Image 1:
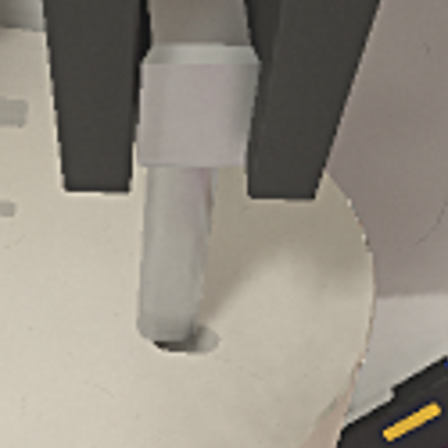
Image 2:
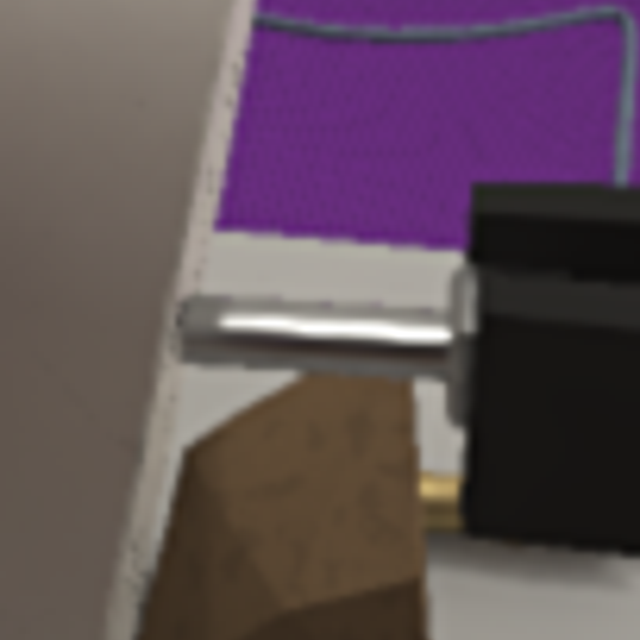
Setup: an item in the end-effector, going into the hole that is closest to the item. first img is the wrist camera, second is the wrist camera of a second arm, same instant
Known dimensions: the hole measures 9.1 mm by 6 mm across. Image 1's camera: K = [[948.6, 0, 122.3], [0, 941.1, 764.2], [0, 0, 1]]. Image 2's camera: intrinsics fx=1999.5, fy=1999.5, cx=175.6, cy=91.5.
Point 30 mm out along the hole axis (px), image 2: (491,393)
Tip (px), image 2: (181,328)
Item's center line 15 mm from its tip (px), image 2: (339,338)
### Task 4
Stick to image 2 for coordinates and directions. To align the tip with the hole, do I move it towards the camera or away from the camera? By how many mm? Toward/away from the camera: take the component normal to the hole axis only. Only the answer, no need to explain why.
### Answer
2.6 mm towards
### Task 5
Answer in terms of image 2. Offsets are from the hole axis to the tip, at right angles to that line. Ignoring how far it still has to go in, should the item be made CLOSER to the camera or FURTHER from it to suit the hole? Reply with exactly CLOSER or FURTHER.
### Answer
CLOSER
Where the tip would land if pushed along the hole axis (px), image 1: (166,331)
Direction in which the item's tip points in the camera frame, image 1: [-0.04, 0.38, 0.93]
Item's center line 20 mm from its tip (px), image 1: (181,183)
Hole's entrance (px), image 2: (175,331)
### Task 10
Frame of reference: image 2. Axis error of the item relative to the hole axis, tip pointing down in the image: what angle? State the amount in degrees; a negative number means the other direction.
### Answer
7
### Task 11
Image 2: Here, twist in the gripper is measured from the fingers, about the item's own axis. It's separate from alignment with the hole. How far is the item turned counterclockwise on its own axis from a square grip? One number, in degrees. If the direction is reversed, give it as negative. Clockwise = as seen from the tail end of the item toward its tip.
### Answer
3
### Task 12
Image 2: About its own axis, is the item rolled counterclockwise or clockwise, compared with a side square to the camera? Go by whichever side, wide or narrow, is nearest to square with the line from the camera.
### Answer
Counterclockwise
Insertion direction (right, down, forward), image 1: [-0.06, 0.50, 0.86]
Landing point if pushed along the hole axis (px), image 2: (176,327)
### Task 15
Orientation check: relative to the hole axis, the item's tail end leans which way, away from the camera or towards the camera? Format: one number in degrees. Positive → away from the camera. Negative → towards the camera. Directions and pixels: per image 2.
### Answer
-3
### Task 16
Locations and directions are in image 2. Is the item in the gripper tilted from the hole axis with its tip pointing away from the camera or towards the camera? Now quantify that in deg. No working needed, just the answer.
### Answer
3 deg away
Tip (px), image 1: (166,328)
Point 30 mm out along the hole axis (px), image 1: (218,79)
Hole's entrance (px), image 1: (184,338)
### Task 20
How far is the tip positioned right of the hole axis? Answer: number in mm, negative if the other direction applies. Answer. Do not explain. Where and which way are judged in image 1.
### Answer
-2.5
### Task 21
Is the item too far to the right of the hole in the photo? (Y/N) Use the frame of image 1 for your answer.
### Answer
N
